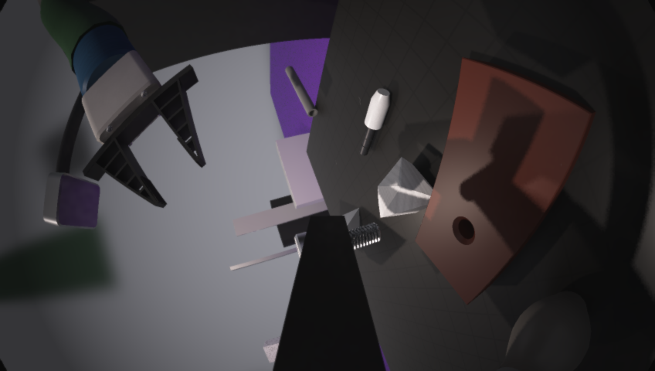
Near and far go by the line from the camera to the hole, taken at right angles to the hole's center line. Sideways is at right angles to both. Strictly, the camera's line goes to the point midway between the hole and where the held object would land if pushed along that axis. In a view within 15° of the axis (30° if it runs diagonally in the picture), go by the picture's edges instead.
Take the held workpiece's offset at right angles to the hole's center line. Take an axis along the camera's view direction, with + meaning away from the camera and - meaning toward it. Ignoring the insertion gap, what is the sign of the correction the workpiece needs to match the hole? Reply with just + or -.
-
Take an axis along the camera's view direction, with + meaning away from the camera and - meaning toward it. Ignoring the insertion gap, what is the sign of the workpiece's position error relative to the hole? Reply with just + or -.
+
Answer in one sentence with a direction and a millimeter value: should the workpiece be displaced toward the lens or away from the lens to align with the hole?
It should be displaced 15 mm toward the lens.
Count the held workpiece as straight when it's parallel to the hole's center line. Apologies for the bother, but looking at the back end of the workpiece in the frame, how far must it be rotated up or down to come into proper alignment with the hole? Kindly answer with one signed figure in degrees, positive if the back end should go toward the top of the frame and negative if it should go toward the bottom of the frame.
-3.2°
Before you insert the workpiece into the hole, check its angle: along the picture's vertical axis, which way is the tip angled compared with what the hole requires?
Down
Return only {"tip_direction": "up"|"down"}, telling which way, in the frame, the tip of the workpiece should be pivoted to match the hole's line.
{"tip_direction": "up"}
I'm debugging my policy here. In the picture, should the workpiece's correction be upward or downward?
Downward
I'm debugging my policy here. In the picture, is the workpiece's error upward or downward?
Upward
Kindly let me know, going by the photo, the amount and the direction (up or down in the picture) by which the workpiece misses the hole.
Up, 15 mm
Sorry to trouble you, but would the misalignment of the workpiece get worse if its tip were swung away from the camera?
No
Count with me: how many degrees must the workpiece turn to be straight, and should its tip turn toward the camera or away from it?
1.9 degrees, away from the camera.
